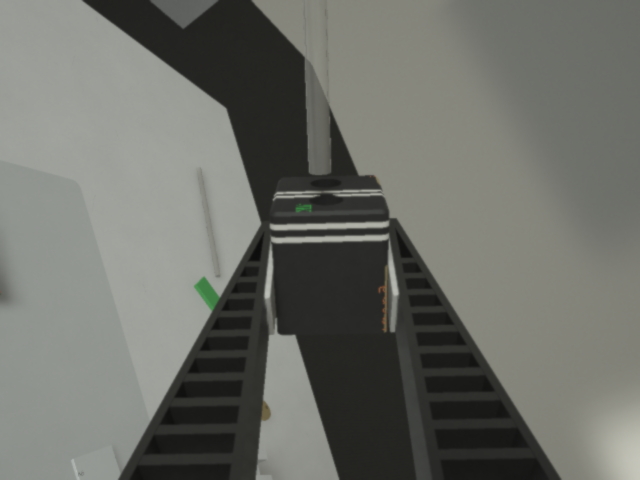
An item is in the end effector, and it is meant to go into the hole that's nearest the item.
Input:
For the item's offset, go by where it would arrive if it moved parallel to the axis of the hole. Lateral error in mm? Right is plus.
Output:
-1.4 mm
